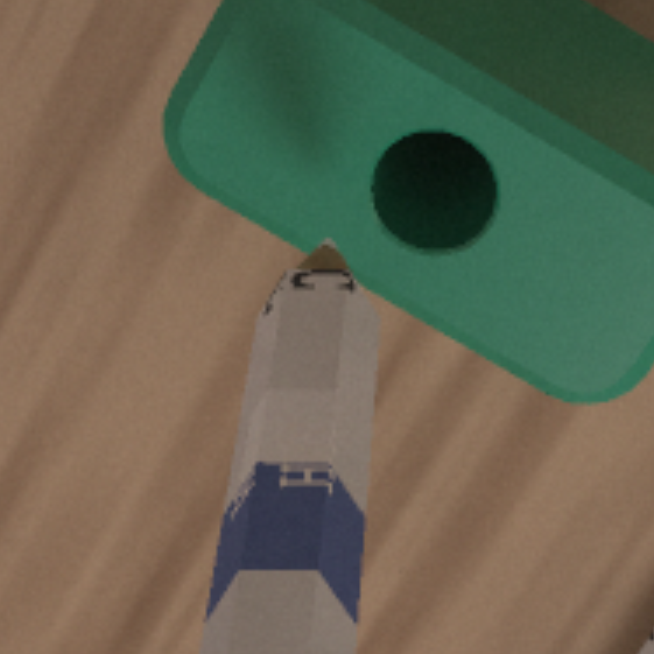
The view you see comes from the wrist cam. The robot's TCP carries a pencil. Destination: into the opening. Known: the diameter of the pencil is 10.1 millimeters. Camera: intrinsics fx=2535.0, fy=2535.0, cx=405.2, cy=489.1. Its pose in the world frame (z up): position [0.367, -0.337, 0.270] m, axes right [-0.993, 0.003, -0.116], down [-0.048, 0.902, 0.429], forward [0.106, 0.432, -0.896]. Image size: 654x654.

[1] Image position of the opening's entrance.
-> (433, 192)
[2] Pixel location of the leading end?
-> (328, 243)
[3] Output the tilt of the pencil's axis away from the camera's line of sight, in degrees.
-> 25°
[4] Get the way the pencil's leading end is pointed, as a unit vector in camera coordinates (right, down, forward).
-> [0.02, -0.50, 0.87]
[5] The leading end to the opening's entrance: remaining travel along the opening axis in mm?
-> 6.9 mm
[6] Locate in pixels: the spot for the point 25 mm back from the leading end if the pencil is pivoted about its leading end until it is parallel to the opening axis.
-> (281, 354)
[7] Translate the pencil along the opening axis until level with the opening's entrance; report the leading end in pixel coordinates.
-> (339, 217)
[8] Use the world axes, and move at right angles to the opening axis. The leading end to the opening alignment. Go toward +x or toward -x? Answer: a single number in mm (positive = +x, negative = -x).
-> -8.4
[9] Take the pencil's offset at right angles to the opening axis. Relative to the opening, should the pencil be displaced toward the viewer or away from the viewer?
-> Toward the viewer
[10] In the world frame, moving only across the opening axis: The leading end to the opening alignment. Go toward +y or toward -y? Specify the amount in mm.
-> -y, 2.6 mm
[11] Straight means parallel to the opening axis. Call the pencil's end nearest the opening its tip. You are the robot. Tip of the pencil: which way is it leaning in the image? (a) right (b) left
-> b
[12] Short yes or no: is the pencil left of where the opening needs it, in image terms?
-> Yes
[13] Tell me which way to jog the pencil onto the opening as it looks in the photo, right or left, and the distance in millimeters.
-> Right, 7.0 millimeters
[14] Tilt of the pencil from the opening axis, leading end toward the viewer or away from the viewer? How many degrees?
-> toward, 2°
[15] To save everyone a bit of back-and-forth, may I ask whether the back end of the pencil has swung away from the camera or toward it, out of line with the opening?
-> Away
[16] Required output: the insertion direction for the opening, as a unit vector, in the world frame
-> [0.00, 0.00, -1.00]
